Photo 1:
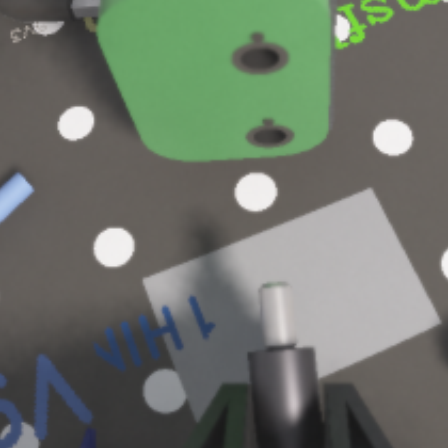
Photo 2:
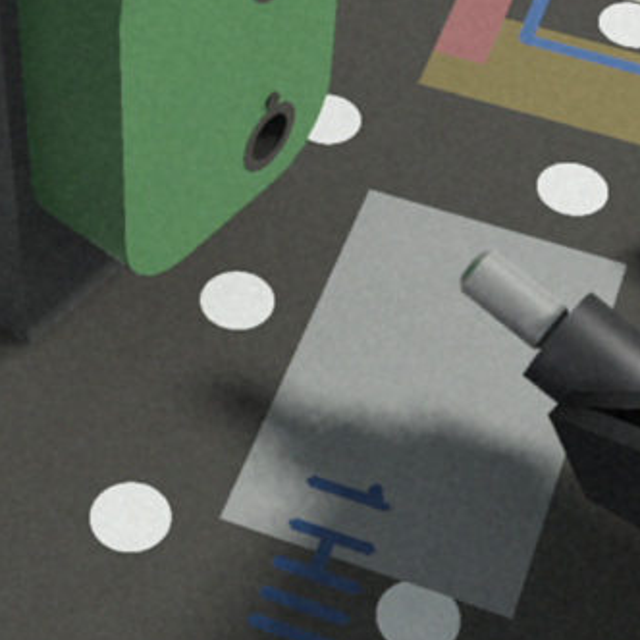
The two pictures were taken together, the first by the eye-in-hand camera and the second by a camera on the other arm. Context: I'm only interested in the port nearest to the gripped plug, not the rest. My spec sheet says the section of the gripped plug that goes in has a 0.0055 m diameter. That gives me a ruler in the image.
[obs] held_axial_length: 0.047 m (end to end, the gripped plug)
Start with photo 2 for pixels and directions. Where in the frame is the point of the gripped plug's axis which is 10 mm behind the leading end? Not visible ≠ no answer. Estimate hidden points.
(549, 327)

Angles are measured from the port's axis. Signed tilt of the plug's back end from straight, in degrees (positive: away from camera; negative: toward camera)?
+11°

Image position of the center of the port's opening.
(269, 136)

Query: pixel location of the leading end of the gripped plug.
(471, 265)

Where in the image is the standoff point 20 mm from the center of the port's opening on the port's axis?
(417, 228)

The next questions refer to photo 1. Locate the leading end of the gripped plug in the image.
(274, 283)

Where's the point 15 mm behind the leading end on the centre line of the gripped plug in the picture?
(283, 374)

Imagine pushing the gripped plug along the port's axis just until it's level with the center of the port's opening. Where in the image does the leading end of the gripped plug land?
(266, 135)

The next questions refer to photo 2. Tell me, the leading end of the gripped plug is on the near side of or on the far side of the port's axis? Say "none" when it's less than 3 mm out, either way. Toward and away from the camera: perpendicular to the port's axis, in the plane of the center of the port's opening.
none

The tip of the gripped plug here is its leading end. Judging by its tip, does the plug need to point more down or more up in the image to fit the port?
down

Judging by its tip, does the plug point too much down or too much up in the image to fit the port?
up

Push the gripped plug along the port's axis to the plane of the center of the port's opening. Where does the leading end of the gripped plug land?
(265, 137)

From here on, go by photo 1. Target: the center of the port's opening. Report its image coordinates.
(270, 136)

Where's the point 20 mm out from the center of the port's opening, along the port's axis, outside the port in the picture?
(275, 241)

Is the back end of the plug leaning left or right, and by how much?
Right, 2°
